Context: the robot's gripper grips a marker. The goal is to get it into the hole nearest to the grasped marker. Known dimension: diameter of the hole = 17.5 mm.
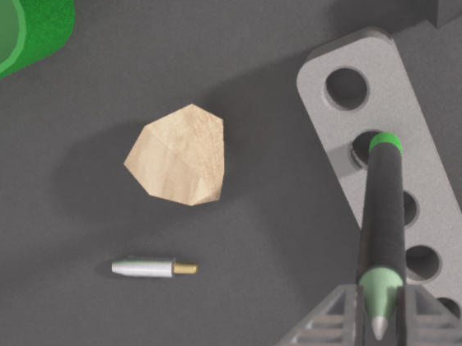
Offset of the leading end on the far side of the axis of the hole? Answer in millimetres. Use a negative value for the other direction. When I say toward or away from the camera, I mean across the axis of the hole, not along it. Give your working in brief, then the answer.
Leading end at (385,146), hole at (371,152)
Gap along the axis ≈ 4.0 mm
Pushed straight in, it lands at (385,144)
Its miss has a component of 8.4 px toward the camera
Scale that way ≈ 2.33 px/mm
Offset = 8.4 / 2.33 = 3.6 mm
So: -3.6

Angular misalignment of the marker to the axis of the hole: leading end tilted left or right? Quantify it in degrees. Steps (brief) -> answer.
Leading end at (385,146)
50 mm back along its center line: (384,190)
If it were straight, that would be at (386,188)
The difference has a component of 2.4 px left
At about 2.95 px/mm, that's 2.4 / 2.95 = 0.8 mm
Its tail end leans asin(0.8 / 50) = 1° that way, so its leading end points right
So: right, 1°

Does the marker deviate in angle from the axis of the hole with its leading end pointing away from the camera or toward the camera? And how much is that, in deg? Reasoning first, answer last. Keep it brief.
If it were straight, the marker would be seen about 17° from end-on
It's seen about 17° from end-on
Its tail end leans 17 - 17 = 0°
So: 0°

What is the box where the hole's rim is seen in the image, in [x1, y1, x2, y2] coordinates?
[350, 131, 392, 172]

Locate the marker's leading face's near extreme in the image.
(385,134)

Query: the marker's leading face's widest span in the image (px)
27 px

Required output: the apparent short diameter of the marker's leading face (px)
25 px

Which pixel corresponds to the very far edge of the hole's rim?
(371,172)

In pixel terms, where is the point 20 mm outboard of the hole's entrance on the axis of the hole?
(371,167)

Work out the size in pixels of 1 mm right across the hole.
2.4

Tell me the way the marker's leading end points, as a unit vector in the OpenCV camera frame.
[0.02, -0.37, 0.93]

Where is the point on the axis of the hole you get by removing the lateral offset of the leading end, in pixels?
(371,155)
